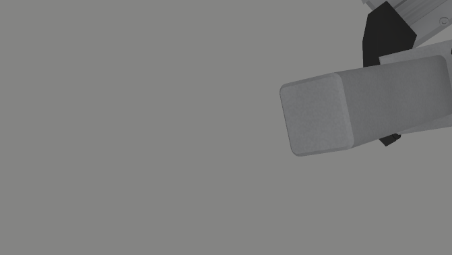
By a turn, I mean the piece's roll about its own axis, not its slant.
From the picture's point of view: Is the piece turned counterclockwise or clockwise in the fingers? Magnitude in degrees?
clockwise, 19 degrees
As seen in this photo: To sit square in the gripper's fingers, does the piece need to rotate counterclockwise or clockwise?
counterclockwise
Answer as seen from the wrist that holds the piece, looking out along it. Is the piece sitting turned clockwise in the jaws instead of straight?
no
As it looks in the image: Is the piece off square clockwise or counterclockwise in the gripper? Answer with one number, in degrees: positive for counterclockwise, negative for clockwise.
-19
